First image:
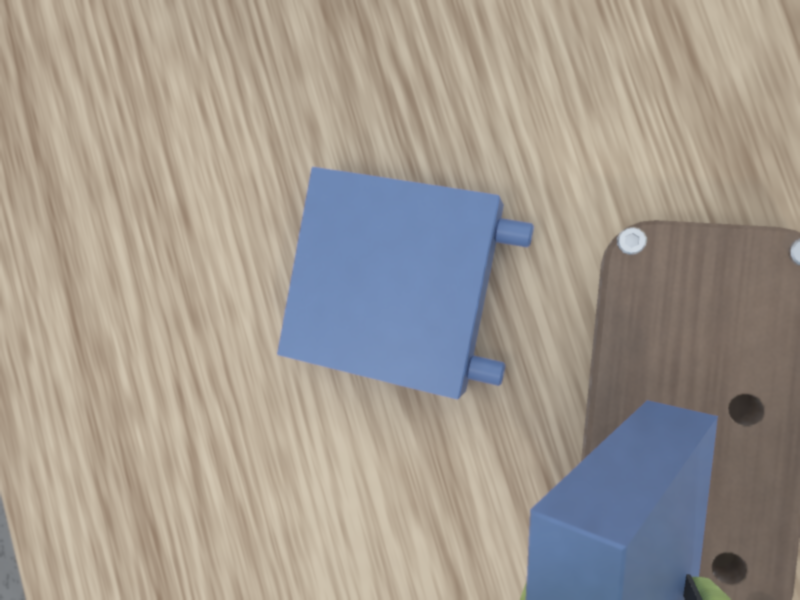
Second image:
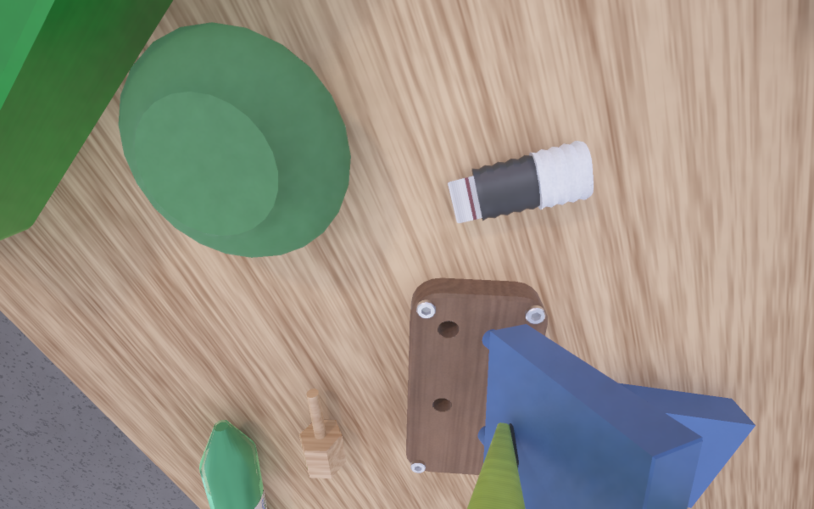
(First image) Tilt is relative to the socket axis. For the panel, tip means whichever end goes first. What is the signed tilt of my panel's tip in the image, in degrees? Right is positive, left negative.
25°

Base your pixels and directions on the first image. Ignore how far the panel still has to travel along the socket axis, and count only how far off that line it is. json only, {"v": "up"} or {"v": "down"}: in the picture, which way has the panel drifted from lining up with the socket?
{"v": "down"}

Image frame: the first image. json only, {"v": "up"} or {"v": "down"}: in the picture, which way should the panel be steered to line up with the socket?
{"v": "up"}

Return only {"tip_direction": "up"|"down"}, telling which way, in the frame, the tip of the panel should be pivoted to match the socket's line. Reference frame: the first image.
{"tip_direction": "down"}

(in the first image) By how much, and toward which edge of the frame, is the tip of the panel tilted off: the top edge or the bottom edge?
9° toward the top edge

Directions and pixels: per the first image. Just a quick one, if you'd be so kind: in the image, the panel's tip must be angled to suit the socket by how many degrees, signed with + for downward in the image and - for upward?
+9°

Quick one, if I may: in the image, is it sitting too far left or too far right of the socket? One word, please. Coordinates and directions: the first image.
left

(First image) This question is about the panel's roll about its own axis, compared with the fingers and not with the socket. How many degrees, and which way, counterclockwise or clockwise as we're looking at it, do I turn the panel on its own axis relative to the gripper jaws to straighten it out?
4 degrees clockwise

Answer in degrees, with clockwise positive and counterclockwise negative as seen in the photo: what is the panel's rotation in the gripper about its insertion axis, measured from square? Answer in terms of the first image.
-4°
